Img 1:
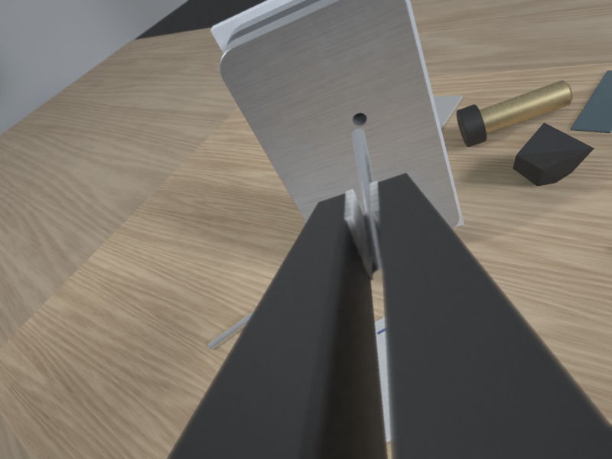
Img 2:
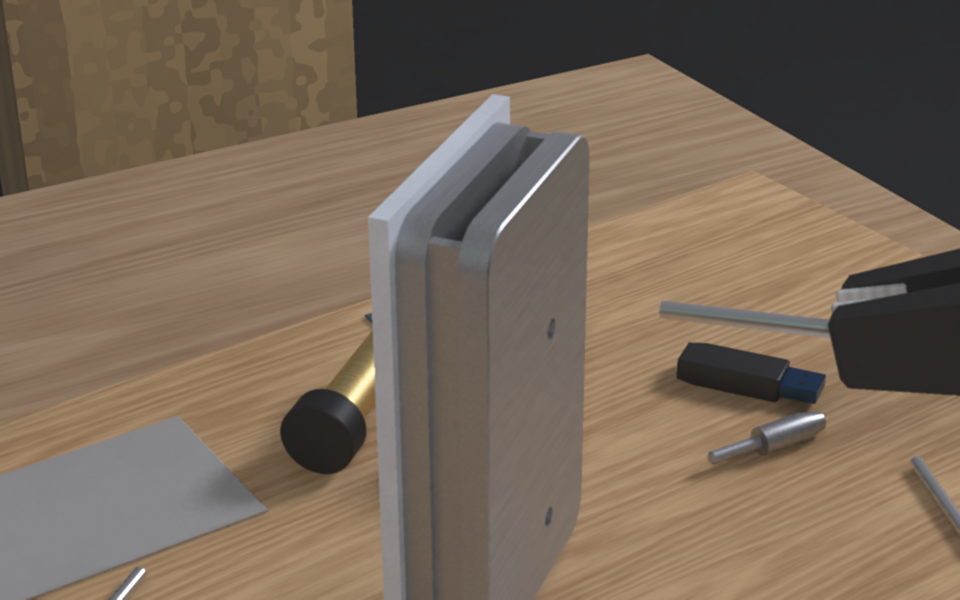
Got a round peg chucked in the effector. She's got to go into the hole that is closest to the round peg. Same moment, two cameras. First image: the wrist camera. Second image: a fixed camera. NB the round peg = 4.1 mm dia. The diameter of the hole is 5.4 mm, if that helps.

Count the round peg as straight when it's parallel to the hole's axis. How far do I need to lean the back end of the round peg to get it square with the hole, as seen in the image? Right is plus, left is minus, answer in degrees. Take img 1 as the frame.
-1.7°
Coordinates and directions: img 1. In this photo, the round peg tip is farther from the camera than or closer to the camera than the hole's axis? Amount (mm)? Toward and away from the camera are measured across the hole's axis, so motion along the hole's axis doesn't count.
10 mm closer
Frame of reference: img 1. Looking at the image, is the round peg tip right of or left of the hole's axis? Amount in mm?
1 mm left
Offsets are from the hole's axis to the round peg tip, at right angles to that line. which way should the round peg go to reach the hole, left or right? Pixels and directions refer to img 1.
right
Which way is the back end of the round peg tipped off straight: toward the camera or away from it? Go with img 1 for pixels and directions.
The back end is tipped toward the camera.
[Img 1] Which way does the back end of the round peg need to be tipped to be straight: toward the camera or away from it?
The back end needs to be tipped away from the camera.
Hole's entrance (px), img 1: (359, 119)
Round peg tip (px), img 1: (358, 134)
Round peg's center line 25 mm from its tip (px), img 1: (365, 178)
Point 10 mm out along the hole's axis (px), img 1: (361, 133)
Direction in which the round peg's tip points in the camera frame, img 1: [0.01, -0.65, 0.76]
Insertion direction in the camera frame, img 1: [0.03, -0.70, 0.72]
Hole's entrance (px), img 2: (551, 329)
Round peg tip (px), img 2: (661, 309)
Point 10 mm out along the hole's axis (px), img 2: (591, 337)
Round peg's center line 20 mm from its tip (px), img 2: (748, 319)
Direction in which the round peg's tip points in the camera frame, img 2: [-0.94, -0.11, 0.32]
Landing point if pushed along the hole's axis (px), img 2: (553, 289)
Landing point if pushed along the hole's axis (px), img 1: (353, 95)
